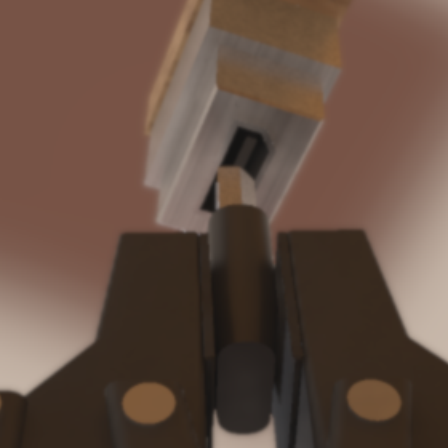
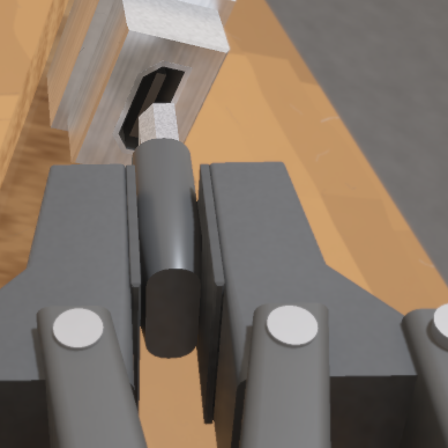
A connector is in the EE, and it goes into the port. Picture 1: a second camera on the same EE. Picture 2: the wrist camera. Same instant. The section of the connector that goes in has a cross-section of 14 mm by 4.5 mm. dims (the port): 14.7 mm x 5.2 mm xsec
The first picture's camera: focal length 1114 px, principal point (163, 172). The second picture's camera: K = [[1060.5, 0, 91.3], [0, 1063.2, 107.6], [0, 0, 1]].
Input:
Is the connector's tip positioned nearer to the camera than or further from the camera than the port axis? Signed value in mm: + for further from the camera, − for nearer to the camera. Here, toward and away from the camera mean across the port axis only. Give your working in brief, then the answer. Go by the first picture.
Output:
The first picture: tip at (234, 210), port at (236, 174)
The second picture: tip at (155, 144), port at (148, 109)
Let g be the gap along the axis, d the offset away from the first picture's camera, and s the offset to the right in the first picture
s ≈ -0.1 mm
In the first picture it looks 4.5 mm out along the axis: 0.61 g + 0.79 d = 4.5
In the second picture it looks 4.7 mm out along the axis: 0.62 g - 0.77 d - 0.13 s = 4.7
Solving: g = 7.5 mm, d = -0.1 mm
Answer: -0.1
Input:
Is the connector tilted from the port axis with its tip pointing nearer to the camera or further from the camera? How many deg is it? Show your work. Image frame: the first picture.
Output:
If it were straight, the connector would be seen about 40° from end-on
It's seen about 40° from end-on
Its tail end leans 40 - 40 = 0°
Answer: 0°
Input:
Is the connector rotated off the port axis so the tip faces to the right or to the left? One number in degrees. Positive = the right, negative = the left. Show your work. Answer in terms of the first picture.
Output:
Tip at (234, 210)
20 mm back along its center line: (241, 326)
If it were straight, that would be at (230, 325)
The difference has a component of 10.7 px to the right
At about 9.07 px/mm, that's 10.7 / 9.07 = 1.2 mm
Its tail end leans asin(1.2 / 20) = 3° that way, so its tip points to the left
Answer: -3
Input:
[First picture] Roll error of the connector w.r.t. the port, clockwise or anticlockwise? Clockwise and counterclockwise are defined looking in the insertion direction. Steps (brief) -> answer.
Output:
Across its tip, its midline runs from (216, 210) to (252, 210)
Matched to the port, that would run from (217, 205) to (251, 214)
So it's rolled about 19° anticlockwise
Answer: Anticlockwise
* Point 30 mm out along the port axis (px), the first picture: (230, 343)
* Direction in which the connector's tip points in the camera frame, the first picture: [0.01, -0.62, 0.79]
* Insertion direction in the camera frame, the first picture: [0.07, -0.61, 0.79]
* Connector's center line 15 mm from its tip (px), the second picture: (163, 224)
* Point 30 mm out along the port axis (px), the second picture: (178, 270)
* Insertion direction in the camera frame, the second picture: [-0.08, -0.61, 0.79]
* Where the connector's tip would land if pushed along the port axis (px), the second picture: (148, 110)
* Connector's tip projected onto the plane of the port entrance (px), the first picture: (236, 173)
